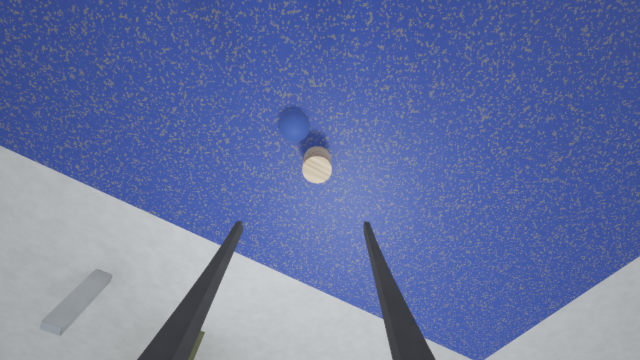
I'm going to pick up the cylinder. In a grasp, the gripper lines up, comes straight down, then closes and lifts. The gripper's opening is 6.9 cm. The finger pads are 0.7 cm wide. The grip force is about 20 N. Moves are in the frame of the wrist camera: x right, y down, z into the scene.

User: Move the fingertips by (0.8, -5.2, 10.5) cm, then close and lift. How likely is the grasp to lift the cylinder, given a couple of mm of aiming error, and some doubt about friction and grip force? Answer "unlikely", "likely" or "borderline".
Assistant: borderline

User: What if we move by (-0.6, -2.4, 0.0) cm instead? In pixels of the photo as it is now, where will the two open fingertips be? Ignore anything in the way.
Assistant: (232, 183) and (353, 184)

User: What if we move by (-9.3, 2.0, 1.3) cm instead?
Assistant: (99, 253) and (209, 253)

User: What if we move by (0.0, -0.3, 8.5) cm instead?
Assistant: (270, 204) and (347, 205)

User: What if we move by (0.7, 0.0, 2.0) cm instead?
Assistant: (263, 219) and (369, 220)
